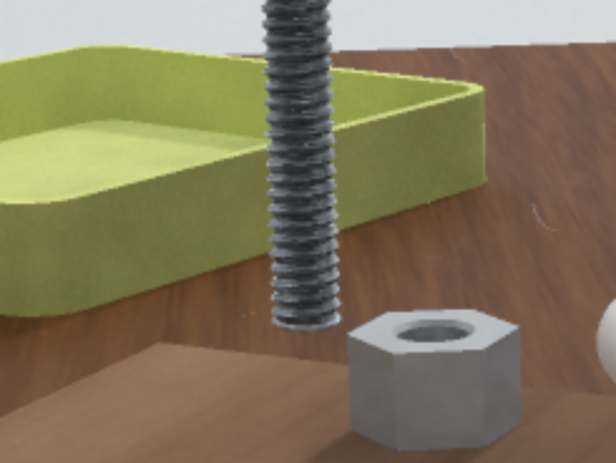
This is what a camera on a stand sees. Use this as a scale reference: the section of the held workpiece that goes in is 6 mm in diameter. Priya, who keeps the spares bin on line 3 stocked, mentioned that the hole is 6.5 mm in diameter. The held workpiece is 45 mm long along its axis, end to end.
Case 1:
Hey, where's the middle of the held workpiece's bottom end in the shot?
(306, 323)
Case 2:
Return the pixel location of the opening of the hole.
(433, 330)
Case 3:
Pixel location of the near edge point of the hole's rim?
(434, 340)
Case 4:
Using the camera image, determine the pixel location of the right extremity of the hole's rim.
(470, 329)
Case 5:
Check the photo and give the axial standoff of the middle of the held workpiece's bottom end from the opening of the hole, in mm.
2.1 mm
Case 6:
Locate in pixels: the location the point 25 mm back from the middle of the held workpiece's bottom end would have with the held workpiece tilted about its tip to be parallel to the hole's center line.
(292, 35)
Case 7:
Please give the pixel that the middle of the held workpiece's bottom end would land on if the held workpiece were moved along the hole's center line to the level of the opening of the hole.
(307, 346)
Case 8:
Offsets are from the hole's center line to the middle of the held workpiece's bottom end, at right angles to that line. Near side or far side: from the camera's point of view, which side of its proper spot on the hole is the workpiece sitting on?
Near side
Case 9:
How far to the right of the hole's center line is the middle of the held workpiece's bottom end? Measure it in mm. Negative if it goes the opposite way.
-11.1
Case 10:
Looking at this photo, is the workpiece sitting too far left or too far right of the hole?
It's sitting too far left.
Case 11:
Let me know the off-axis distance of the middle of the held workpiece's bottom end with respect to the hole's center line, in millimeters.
11.6 mm
